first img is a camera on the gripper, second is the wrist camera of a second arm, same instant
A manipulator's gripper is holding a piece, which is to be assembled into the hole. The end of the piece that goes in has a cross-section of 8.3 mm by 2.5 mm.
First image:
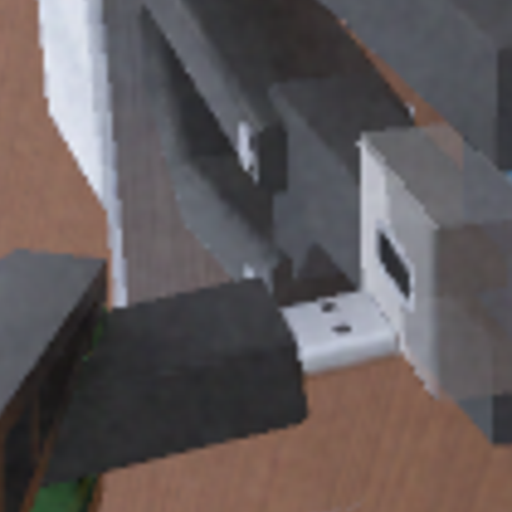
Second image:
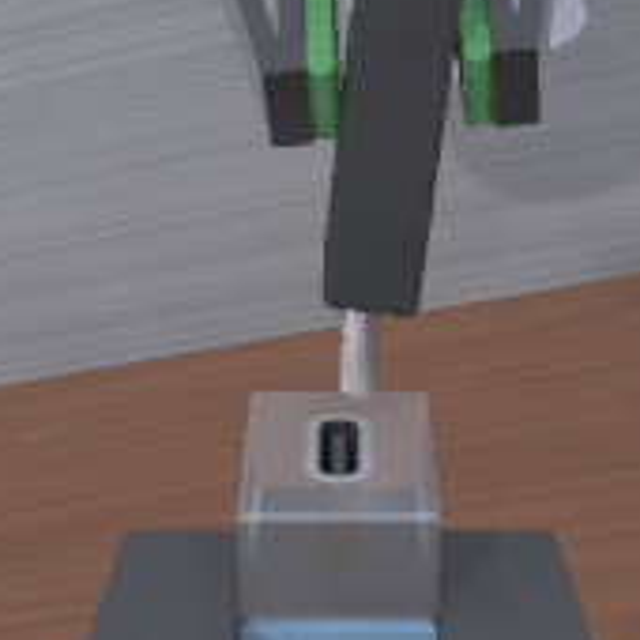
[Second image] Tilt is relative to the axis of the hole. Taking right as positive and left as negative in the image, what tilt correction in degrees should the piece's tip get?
6°

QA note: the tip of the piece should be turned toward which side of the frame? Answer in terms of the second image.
Right

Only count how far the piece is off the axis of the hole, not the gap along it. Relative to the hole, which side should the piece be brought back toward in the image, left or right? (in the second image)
Left

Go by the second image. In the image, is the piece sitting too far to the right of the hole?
Yes

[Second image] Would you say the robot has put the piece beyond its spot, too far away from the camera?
Yes

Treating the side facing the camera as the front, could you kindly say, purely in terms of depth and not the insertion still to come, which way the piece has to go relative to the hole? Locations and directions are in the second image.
Toward the front
